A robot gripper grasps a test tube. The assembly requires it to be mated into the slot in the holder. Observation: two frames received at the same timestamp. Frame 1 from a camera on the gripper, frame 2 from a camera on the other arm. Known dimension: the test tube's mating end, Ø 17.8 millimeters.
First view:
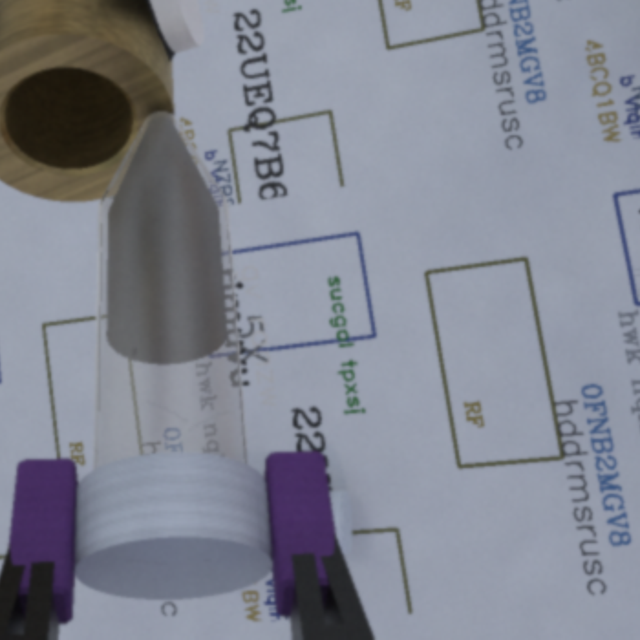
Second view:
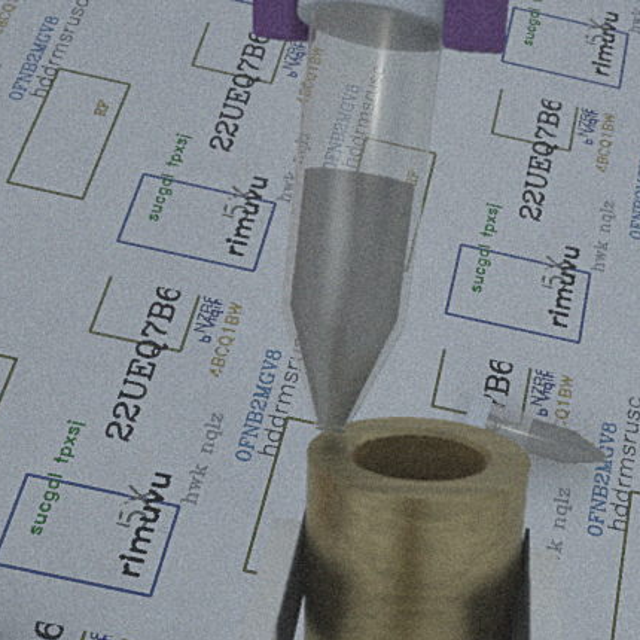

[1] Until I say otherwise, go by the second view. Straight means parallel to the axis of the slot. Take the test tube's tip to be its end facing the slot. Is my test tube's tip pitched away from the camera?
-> No.

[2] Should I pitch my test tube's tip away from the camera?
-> Yes.

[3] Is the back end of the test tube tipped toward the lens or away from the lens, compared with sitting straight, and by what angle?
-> Away from the lens, 10.6°

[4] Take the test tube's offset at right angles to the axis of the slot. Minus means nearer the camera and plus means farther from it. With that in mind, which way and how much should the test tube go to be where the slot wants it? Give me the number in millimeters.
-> -4.8 mm

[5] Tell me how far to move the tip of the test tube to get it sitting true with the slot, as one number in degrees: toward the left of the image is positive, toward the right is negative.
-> -4.5°

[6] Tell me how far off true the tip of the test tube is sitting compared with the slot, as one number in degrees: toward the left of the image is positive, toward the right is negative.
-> 4.5°

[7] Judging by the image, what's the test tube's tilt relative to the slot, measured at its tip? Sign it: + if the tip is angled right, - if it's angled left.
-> -4.5°

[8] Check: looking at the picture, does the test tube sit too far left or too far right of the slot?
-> Too far left
